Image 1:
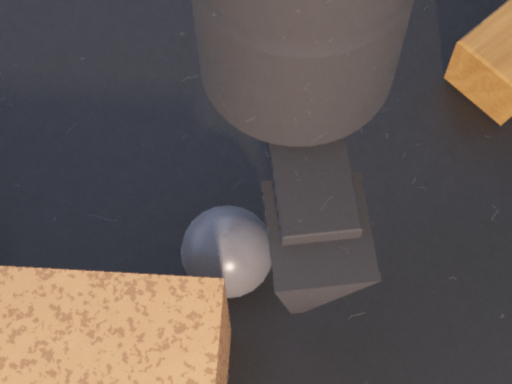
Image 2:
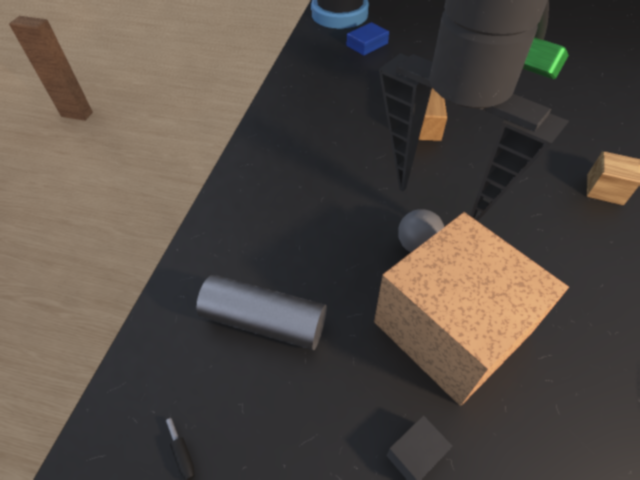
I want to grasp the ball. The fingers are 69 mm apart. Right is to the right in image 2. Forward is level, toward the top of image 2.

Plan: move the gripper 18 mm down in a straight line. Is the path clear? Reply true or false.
true
